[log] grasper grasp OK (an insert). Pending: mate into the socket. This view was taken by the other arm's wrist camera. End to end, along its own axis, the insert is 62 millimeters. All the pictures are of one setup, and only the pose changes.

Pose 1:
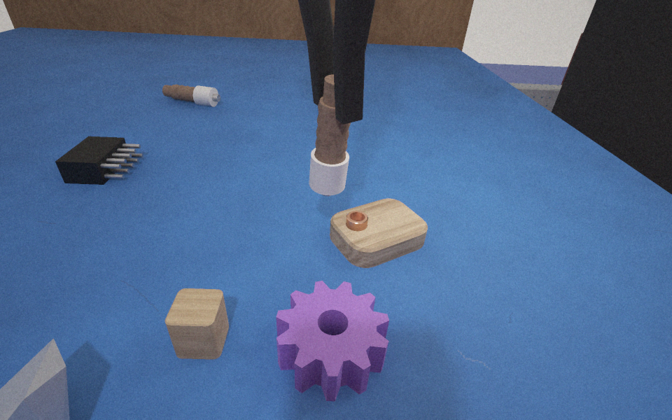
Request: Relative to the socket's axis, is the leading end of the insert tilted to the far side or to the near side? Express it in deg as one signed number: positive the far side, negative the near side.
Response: 6.2
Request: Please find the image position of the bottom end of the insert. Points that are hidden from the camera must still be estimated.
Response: (326, 192)
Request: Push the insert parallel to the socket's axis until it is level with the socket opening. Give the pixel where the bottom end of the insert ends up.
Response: (325, 214)
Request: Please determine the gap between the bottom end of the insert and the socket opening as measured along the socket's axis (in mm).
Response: 15 mm

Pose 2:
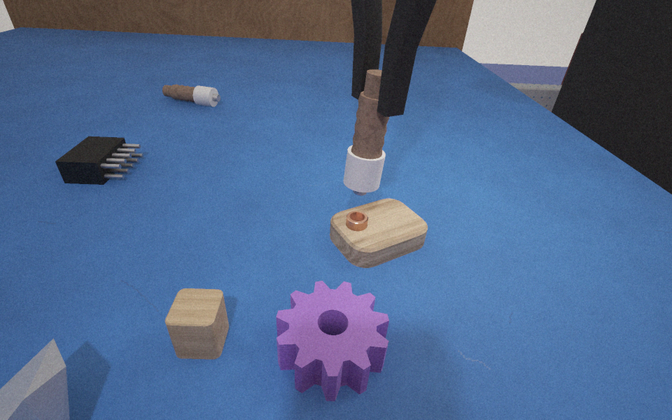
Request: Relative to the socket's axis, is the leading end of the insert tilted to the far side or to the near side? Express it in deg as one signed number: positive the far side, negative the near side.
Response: -1.5
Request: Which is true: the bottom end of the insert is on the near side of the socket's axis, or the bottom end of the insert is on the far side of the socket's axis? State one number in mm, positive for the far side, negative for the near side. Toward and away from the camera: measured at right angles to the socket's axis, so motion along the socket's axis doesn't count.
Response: 0
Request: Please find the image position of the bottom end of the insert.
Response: (359, 191)
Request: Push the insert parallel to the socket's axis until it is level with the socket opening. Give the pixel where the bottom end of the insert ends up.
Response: (357, 216)
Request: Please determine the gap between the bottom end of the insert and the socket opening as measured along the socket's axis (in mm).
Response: 17 mm
